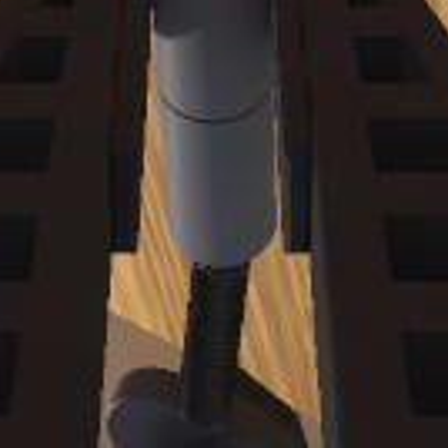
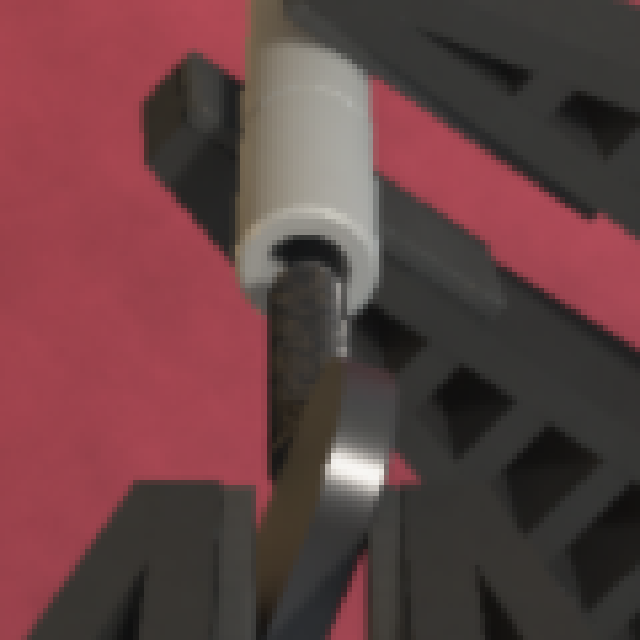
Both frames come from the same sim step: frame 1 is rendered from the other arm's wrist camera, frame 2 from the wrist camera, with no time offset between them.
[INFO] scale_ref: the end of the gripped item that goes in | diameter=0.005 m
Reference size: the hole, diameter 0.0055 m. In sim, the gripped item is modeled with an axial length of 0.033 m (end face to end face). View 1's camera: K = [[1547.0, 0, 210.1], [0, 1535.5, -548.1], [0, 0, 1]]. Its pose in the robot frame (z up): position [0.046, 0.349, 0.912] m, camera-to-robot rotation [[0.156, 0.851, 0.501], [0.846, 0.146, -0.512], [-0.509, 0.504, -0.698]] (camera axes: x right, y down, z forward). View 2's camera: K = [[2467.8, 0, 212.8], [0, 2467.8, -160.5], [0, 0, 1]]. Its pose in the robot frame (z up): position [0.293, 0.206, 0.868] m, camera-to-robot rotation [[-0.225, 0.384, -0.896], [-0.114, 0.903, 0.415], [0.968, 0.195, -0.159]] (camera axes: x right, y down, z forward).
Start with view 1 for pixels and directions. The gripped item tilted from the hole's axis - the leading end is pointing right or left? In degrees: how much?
right, 6°
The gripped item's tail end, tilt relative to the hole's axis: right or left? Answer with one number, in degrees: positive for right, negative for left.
-6
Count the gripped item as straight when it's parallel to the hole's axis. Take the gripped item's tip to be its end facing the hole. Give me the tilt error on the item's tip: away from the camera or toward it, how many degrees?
Toward the camera, 4°
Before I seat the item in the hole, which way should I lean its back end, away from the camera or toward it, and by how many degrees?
Toward the camera, by 4 degrees.
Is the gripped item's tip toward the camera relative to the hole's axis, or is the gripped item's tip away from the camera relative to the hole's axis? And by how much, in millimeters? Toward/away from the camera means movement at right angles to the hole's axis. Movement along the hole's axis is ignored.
away, 0.1 mm
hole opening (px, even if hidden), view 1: (222,223)
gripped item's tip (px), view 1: (222,249)
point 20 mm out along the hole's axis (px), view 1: (230,392)
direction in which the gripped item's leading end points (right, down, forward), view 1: [0.07, -0.90, -0.44]
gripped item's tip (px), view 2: (306,296)
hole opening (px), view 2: (306,271)
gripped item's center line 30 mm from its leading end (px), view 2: (314,566)
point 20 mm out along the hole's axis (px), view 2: (306,471)
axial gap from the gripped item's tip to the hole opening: 3.0 mm
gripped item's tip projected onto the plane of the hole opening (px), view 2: (306,269)
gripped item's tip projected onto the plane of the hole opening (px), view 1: (221,222)
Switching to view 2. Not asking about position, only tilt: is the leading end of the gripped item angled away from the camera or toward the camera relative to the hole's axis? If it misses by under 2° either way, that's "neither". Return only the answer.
away
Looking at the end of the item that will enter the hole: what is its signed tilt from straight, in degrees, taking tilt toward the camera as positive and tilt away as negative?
-8°
